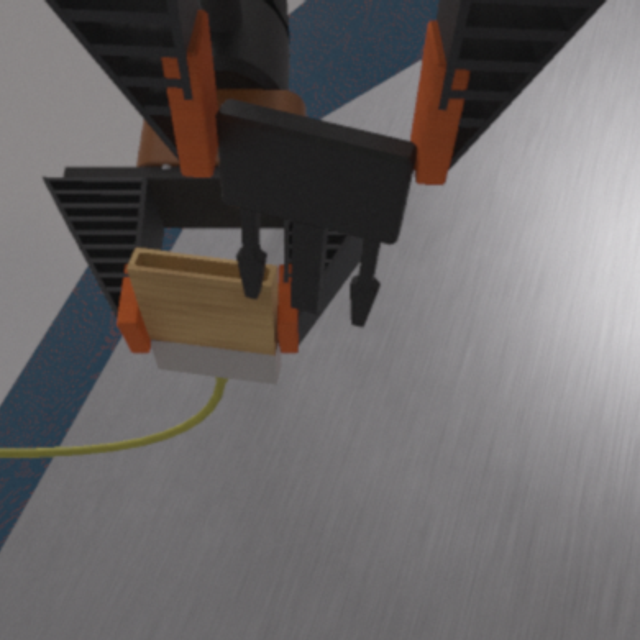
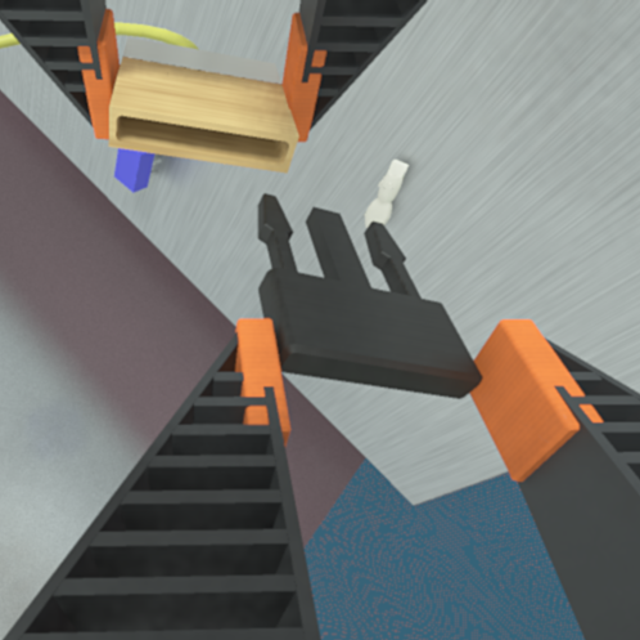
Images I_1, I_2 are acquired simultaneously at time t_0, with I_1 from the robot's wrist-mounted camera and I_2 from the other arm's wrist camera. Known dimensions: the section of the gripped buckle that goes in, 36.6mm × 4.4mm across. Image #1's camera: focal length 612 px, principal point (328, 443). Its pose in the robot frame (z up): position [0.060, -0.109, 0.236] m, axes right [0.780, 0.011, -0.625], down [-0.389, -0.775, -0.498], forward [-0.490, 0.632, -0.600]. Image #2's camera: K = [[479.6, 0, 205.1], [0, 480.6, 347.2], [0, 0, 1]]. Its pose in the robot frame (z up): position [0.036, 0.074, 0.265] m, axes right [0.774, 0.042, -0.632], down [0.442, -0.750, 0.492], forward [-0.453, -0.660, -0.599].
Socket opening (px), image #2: (203, 141)
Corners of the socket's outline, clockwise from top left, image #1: (139, 251), (270, 268), (267, 282), (133, 265)
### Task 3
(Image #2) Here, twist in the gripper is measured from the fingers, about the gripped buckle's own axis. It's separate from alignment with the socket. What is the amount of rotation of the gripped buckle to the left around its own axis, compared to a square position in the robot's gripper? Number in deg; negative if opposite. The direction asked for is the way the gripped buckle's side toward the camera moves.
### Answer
-15.5
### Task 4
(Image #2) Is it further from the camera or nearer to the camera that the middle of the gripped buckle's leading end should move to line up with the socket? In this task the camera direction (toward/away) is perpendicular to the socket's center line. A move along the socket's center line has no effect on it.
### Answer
Nearer
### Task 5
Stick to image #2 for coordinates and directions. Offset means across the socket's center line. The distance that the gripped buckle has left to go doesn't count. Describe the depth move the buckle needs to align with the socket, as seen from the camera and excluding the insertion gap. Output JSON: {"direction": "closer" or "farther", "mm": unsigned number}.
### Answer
{"direction": "closer", "mm": 24.8}
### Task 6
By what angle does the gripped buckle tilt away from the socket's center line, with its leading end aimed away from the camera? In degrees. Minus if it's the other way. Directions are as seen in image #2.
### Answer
-1.1
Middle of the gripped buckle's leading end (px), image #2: (322, 216)
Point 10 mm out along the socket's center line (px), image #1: (197, 237)
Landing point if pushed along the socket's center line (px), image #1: (305, 313)
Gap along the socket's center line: 2.5 mm
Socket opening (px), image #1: (202, 266)
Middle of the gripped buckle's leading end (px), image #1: (305, 306)
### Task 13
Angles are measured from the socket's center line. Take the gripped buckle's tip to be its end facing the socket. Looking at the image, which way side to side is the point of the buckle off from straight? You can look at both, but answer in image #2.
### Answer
Left
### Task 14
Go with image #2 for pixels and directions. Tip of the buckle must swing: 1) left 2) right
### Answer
2
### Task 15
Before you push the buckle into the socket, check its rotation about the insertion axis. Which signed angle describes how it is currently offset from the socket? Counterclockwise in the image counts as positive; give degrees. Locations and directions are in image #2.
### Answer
-7.8°
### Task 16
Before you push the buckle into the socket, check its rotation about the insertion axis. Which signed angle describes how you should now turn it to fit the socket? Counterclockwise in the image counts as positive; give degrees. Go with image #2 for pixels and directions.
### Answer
+7.8°
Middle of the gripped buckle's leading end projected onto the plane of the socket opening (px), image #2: (320, 210)
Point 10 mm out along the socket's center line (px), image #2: (204, 164)
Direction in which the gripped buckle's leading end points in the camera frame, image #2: [-0.06, -0.75, 0.65]
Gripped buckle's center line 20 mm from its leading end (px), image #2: (342, 269)
